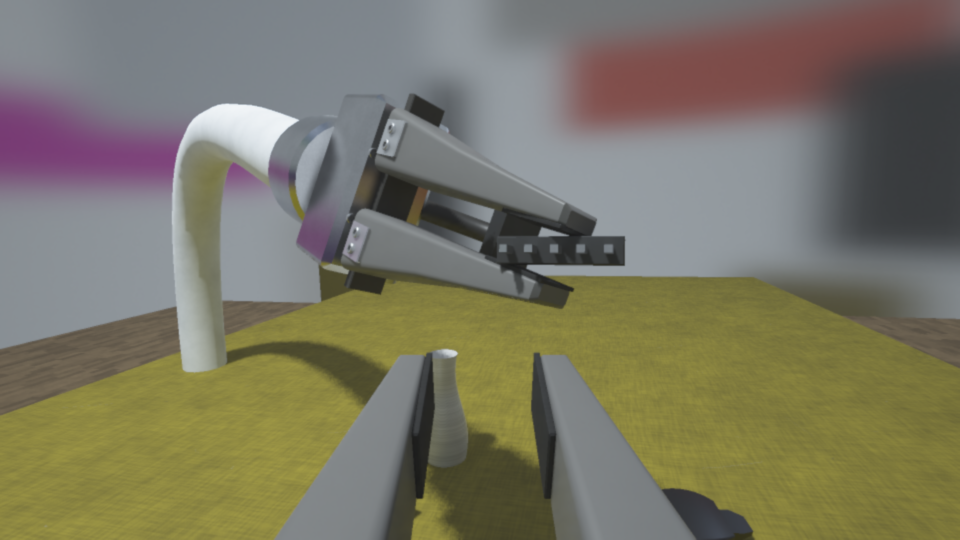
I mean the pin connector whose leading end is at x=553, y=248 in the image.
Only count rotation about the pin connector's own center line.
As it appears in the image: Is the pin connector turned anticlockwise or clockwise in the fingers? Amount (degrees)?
anticlockwise, 20°

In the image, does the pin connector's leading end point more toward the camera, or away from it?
toward

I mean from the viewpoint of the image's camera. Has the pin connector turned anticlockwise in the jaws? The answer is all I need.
yes
